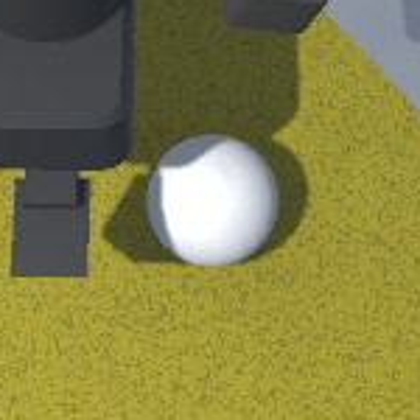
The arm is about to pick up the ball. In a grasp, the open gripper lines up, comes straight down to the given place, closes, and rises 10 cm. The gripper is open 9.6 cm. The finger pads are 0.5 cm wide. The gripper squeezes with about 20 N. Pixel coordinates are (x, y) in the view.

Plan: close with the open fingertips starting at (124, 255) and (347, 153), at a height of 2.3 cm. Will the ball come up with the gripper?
Yes.
